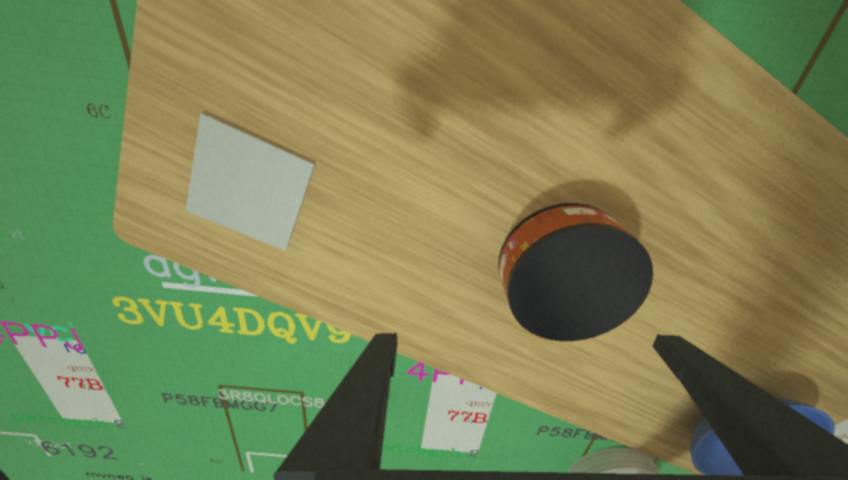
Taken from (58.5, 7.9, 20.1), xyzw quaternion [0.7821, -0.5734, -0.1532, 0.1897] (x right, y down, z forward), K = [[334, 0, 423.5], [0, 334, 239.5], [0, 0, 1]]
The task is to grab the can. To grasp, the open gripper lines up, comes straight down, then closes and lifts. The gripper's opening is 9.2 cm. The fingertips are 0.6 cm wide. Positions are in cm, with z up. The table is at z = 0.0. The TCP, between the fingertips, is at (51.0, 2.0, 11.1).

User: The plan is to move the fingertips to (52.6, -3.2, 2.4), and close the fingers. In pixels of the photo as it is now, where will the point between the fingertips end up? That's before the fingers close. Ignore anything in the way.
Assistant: (580, 232)

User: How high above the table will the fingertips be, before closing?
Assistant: 2.4 cm

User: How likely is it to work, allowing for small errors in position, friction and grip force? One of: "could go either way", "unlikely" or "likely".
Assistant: unlikely
